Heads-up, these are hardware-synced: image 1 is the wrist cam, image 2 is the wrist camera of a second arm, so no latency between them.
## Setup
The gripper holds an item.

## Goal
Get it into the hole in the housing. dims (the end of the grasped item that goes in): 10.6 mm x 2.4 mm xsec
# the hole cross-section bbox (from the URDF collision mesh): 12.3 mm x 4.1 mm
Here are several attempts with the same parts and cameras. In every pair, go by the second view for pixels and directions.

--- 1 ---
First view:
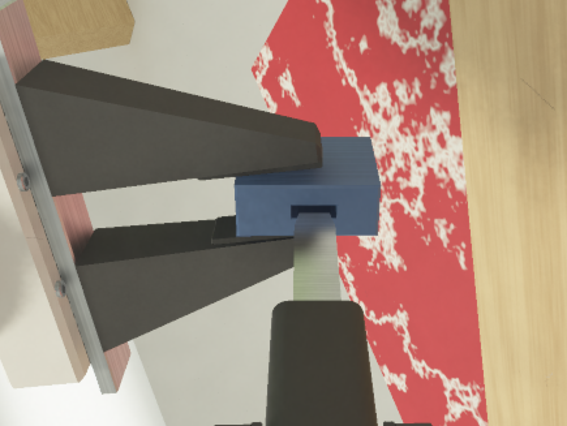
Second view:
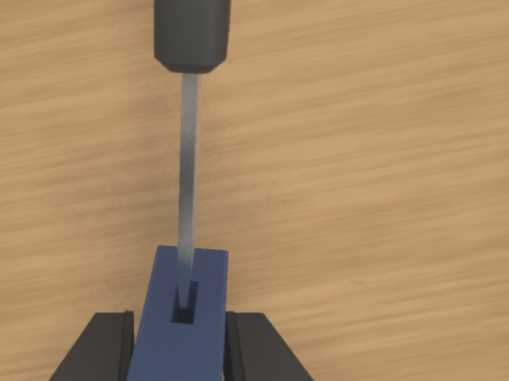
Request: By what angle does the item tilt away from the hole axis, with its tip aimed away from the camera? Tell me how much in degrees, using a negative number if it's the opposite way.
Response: 0
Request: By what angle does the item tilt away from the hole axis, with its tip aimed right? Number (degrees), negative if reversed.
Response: 0
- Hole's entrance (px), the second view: [185, 300]
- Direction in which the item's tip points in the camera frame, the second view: [-0.01, 0.88, 0.48]

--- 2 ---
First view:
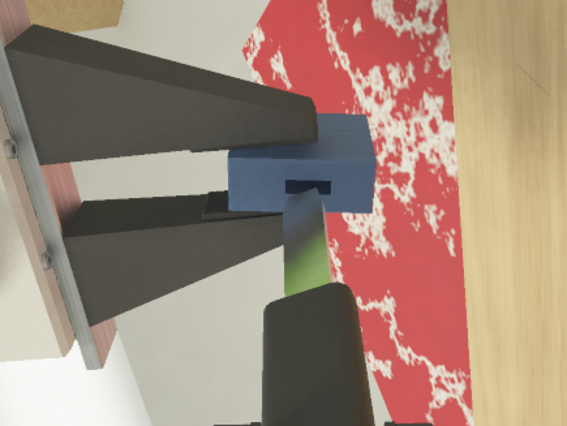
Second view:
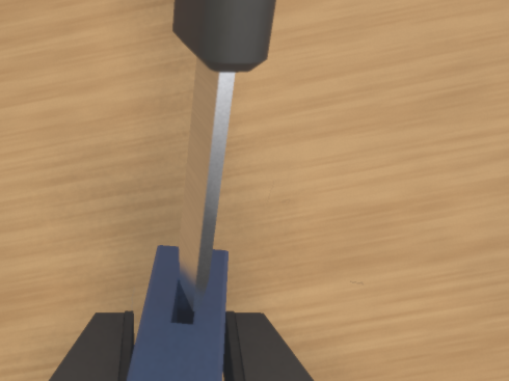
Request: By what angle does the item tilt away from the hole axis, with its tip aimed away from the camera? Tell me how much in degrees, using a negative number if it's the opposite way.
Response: -1
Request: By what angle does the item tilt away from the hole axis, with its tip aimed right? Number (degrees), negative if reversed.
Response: -3
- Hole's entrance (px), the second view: [185, 300]
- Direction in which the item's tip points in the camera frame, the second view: [-0.07, 0.88, 0.46]

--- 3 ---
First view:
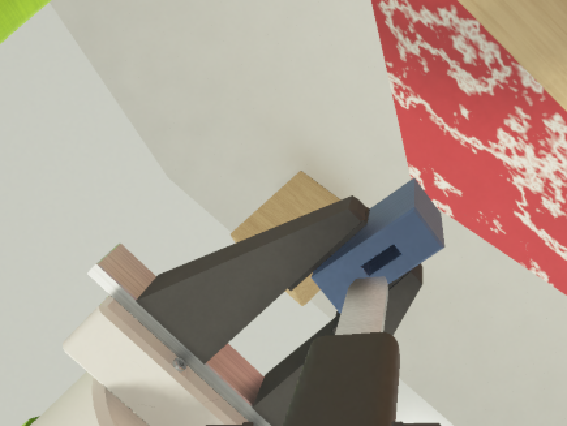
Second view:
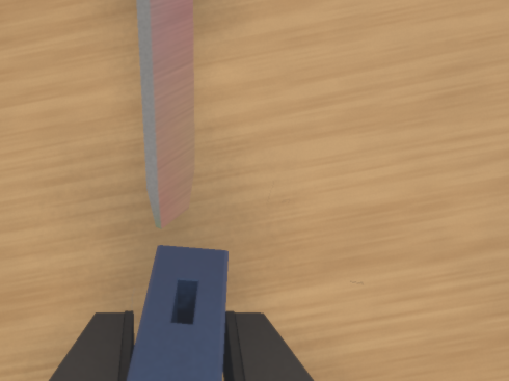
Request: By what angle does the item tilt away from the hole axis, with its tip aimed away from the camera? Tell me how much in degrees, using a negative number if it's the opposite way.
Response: -1
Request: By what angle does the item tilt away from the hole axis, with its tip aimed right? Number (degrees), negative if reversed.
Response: 2
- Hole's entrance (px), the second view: [185, 300]
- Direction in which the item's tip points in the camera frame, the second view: [0.03, 0.88, 0.47]

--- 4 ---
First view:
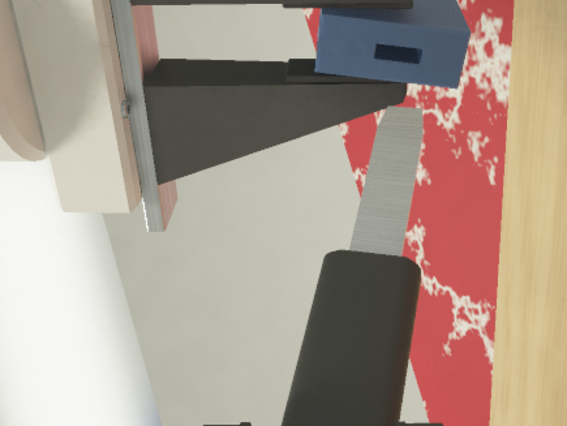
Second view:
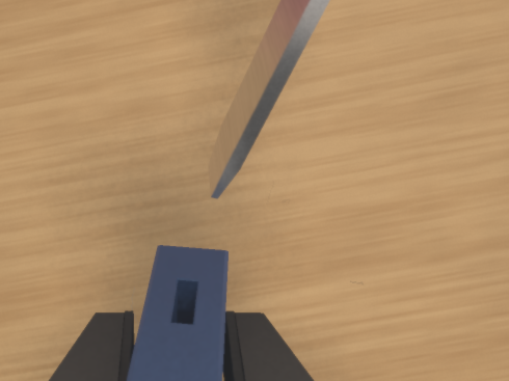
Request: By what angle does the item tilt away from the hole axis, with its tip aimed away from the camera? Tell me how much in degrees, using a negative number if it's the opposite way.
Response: 10
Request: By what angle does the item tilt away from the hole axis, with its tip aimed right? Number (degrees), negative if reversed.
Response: -18
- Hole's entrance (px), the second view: [185, 300]
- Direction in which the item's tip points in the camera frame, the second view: [-0.32, 0.73, 0.60]

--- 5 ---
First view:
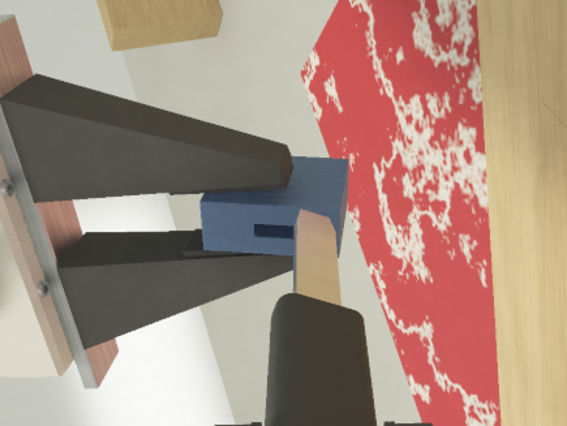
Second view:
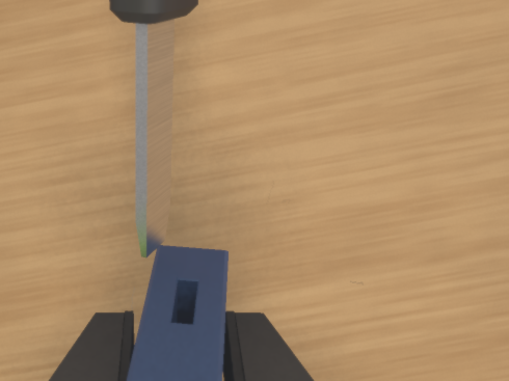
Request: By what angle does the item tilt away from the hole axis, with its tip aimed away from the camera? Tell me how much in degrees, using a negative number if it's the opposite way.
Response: -7
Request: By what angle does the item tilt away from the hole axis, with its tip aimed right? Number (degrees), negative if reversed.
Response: 0
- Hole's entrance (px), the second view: [185, 300]
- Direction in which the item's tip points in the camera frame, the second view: [-0.02, 0.93, 0.37]

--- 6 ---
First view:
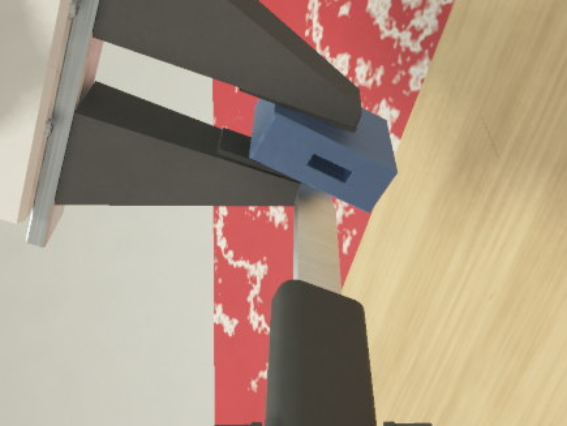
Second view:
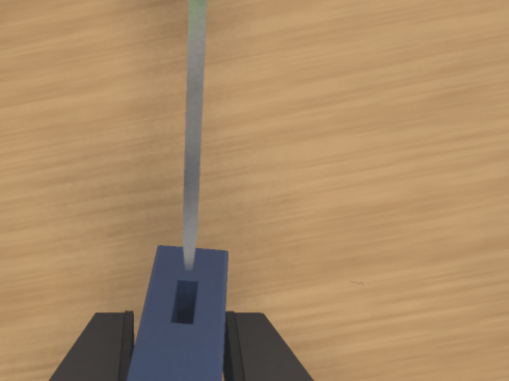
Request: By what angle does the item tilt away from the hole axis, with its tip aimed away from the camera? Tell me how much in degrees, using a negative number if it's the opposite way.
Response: 0
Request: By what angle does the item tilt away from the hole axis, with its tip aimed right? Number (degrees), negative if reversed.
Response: 0
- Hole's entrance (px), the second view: [185, 300]
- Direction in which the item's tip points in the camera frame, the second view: [-0.01, 0.88, 0.48]
